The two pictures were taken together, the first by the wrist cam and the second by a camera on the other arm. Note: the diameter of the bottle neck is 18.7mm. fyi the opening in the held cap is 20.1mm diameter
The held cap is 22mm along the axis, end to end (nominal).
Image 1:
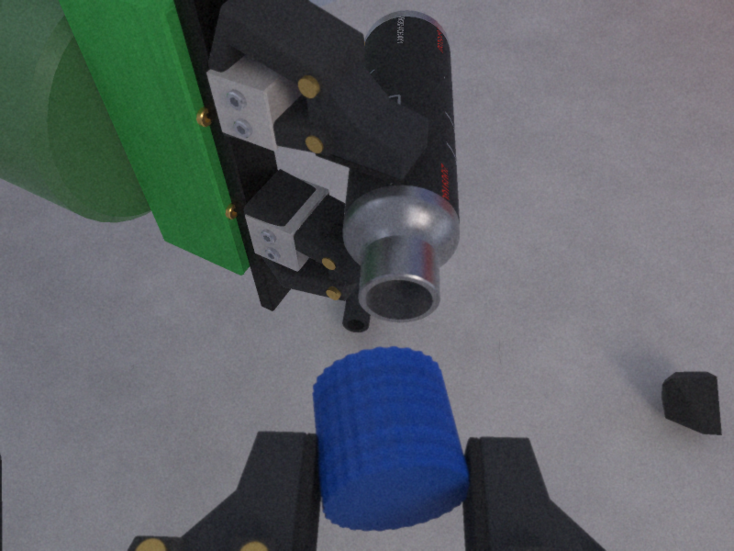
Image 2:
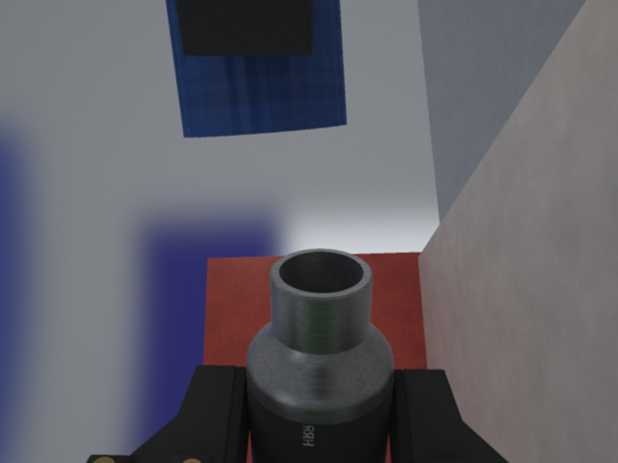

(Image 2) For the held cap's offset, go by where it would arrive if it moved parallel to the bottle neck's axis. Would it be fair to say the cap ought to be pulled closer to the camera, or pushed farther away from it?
pushed

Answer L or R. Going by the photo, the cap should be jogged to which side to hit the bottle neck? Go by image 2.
R

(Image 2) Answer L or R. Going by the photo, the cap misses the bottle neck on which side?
L

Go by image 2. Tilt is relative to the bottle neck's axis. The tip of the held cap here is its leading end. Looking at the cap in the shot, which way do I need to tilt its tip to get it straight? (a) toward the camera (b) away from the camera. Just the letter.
b

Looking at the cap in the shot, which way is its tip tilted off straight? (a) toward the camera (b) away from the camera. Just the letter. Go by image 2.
a

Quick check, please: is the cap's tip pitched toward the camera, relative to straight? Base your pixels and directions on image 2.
Yes

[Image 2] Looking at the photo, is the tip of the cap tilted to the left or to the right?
To the right.
